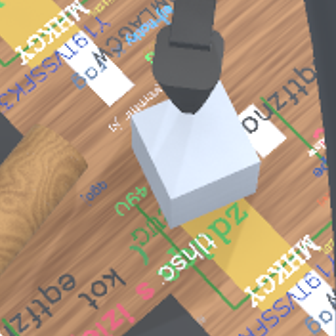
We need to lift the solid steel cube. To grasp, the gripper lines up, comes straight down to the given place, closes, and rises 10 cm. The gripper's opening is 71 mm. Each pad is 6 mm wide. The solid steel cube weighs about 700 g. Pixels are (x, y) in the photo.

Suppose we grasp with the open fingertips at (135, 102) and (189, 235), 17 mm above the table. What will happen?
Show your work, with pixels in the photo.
Way in: clear.
The fingers overlap it by 28 mm from their tips.
Width at the pads: 44 mm
Once gripped, the pads press on it head-on.
Weight: about 700 g
Center of mass: (194, 154), 16 mm horizontally from the middle of where it's gripped
The pads can hold that.
Answer: It's held firmly, and lifts cleanly.
